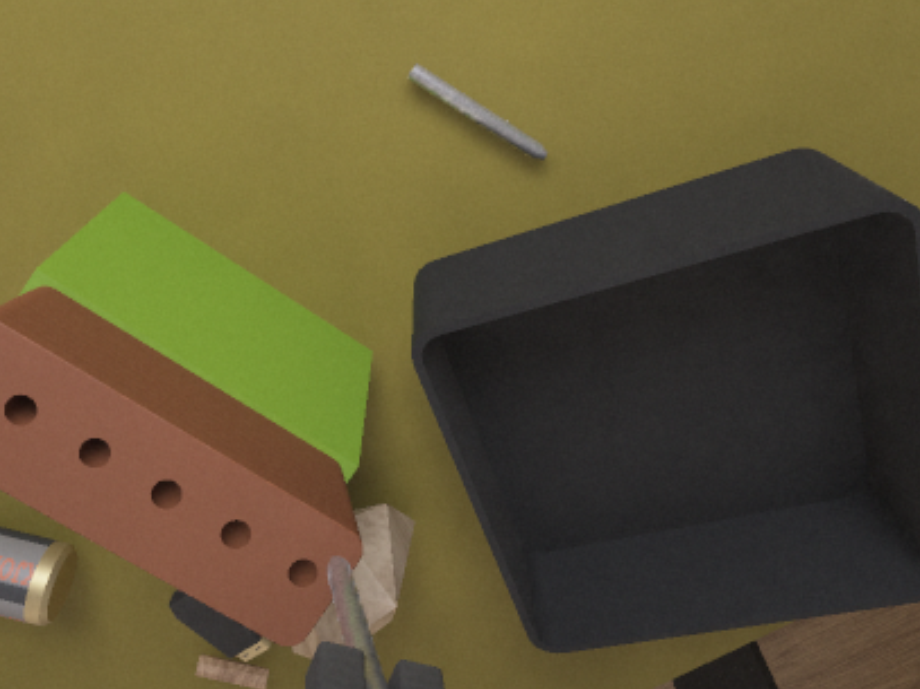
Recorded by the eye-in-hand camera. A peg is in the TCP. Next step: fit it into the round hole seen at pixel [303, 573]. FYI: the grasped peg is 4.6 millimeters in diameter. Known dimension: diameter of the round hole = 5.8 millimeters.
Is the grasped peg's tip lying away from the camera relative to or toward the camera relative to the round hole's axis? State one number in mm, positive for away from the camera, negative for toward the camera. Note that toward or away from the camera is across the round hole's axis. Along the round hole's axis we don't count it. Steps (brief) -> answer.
Tip at [336, 561], round hole at [303, 573]
Gap along the axis ≈ 3.4 mm
Pushed straight in, it lands at [334, 552]
Its miss has a component of 15.3 px toward the camera
Scale that way ≈ 4.81 px/mm
Offset = 15.3 / 4.81 = 3.2 mm
So: -3.2

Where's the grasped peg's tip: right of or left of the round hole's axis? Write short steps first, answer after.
Tip at [336, 561], round hole at [303, 573]
Gap along the axis ≈ 3.4 mm
Pushed straight in, it lands at [334, 552]
Its miss has a component of 34.1 px right
Scale that way ≈ 5.16 px/mm
Offset = 34.1 / 5.16 = 6.6 mm
So: Right

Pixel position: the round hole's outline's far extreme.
[305, 586]

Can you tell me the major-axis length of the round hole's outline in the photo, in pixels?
30

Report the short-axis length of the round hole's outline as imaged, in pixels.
28

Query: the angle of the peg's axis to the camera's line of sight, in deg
32

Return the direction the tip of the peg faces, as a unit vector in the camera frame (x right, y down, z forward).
[-0.14, -0.12, 0.98]
